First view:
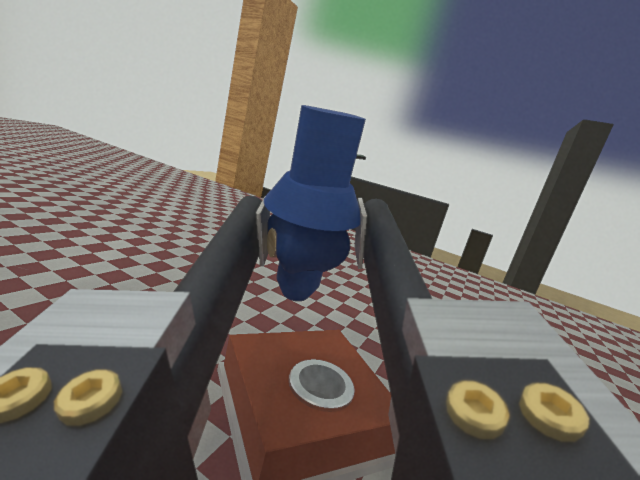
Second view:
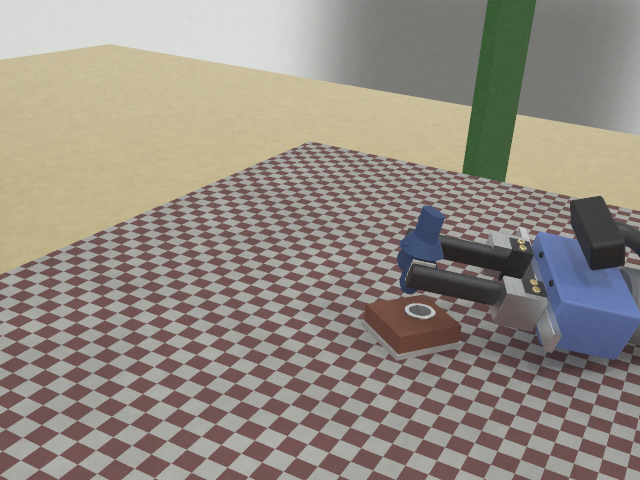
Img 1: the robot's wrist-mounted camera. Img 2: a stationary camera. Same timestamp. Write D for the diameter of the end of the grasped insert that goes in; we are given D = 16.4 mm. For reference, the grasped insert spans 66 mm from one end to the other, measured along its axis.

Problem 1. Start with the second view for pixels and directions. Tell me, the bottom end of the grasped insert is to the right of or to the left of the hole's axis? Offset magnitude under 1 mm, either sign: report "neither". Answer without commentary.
left
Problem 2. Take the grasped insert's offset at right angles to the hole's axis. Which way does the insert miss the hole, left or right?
left
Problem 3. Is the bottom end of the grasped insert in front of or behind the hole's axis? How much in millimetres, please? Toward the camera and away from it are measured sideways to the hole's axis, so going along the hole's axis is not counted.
18.6 mm in front
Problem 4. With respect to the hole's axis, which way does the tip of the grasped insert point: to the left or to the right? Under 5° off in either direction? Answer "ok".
left
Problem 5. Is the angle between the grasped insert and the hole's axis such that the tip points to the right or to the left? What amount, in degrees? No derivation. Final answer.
10° left
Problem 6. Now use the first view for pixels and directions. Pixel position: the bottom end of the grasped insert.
(295, 293)
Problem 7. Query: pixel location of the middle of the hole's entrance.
(322, 380)
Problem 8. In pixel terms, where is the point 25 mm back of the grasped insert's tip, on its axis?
(308, 234)
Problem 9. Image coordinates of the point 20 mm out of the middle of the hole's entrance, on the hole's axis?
(336, 333)
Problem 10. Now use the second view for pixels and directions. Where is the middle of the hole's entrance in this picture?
(420, 310)
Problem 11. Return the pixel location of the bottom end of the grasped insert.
(407, 290)
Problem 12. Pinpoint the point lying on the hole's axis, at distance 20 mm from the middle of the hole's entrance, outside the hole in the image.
(423, 287)
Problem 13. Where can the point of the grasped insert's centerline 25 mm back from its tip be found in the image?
(417, 261)
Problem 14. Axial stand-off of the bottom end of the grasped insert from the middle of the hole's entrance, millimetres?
24.6 mm
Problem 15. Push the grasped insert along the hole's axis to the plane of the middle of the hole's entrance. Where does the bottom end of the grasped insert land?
(403, 319)
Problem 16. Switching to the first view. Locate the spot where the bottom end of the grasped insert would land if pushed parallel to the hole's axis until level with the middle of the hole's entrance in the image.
(282, 347)
